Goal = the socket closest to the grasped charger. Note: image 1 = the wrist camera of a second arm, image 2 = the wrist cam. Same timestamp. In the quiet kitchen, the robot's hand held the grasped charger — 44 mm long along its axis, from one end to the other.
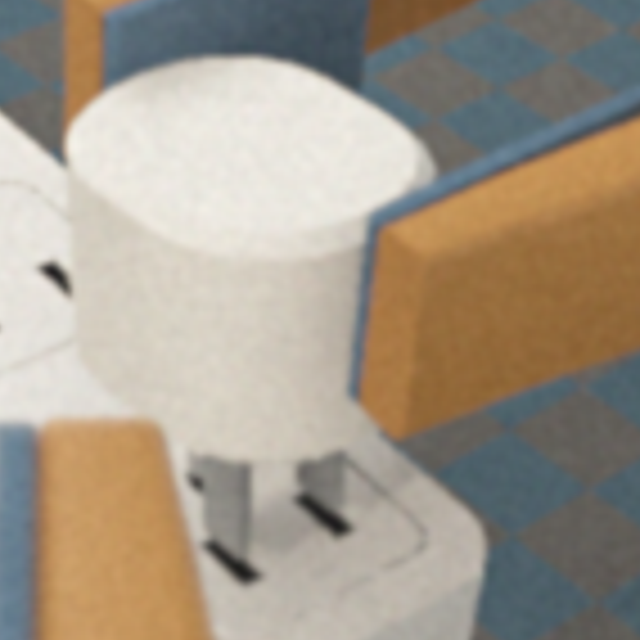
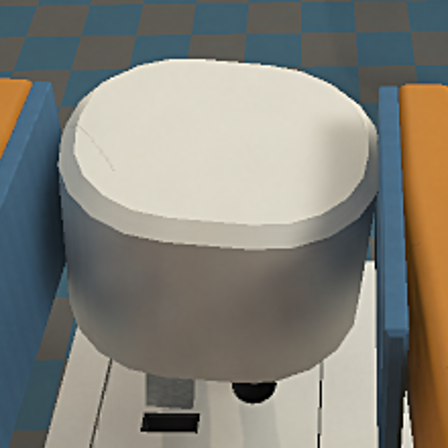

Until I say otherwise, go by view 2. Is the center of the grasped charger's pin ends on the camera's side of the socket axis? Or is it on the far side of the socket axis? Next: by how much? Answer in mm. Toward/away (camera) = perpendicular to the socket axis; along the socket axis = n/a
Far side, 0.9 mm
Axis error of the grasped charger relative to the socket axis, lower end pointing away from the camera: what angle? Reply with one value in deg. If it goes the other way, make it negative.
1
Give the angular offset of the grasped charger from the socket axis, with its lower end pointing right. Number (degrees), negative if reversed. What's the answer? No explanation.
-6
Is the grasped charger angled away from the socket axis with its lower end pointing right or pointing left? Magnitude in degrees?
Left, 6 degrees
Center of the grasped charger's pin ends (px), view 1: (242, 496)
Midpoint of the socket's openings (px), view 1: (247, 508)
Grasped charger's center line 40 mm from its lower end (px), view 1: (247, 179)
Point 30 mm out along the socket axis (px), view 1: (270, 294)
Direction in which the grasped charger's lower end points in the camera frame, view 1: [0.04, 0.82, 0.57]
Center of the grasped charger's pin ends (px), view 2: (213, 367)
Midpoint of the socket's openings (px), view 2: (213, 383)
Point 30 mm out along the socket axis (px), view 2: (196, 237)
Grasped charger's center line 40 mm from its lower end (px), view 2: (222, 162)
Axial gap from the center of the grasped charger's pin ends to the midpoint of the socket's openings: 2.4 mm
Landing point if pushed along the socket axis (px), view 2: (214, 378)
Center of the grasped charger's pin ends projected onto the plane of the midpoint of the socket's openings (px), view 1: (240, 511)
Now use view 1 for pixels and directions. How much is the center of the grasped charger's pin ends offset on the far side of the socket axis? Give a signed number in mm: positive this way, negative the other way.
-0.6
